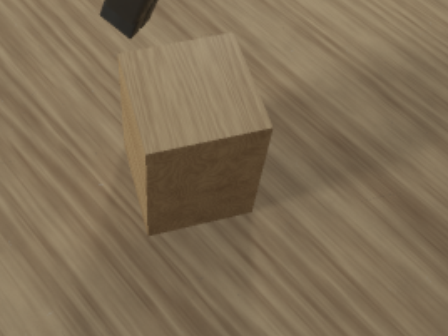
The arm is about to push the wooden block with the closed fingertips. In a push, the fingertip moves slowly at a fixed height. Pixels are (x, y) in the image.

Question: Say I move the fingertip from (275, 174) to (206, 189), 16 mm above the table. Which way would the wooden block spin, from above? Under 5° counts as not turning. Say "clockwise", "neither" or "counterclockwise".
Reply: clockwise
